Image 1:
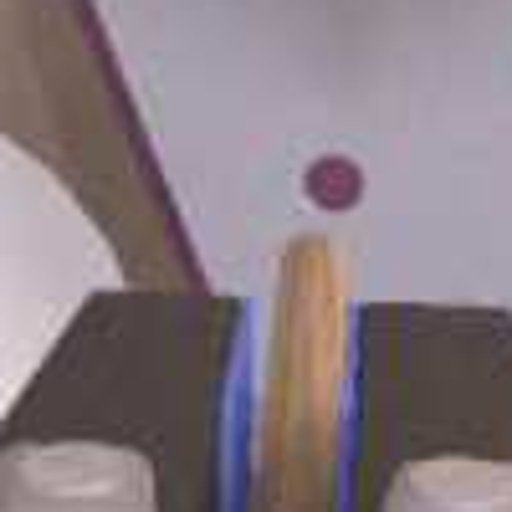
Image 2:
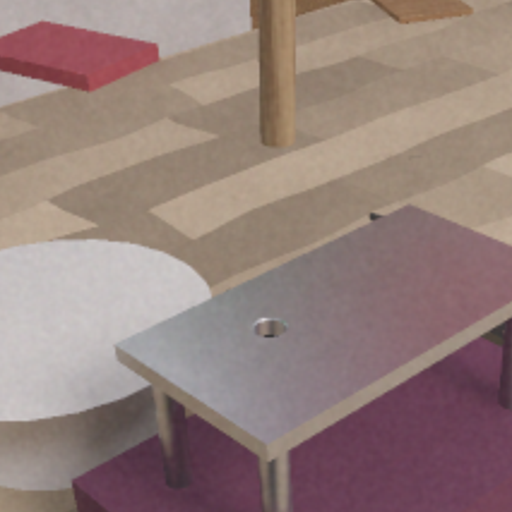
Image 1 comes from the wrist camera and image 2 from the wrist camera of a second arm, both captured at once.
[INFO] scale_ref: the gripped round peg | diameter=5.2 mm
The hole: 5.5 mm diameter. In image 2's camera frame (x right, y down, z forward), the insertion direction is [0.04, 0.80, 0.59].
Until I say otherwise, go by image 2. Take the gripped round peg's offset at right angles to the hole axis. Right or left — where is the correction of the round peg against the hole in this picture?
Left
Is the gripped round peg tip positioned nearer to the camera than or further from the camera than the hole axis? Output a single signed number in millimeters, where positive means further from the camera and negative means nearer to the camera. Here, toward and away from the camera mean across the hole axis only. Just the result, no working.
1.6
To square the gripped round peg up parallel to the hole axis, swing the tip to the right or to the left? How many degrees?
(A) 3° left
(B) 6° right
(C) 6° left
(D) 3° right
D
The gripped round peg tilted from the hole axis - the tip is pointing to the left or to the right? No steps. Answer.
Left
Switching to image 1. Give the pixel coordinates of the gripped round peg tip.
(313,263)
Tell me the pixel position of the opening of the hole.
(333,185)
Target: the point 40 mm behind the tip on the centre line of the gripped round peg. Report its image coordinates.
(297,451)
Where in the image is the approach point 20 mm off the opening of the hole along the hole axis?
(325,255)
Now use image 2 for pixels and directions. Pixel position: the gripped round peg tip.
(277,140)
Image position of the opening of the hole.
(269,327)
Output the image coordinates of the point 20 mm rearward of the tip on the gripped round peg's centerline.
(276,5)
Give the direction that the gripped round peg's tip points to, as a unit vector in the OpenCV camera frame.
[0.00, 0.81, 0.59]
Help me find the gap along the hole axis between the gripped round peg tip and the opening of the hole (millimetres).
32.0 mm
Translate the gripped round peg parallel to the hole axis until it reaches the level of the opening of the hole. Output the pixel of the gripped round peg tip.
(287,321)
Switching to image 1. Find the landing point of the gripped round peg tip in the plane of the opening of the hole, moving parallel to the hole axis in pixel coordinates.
(328,150)
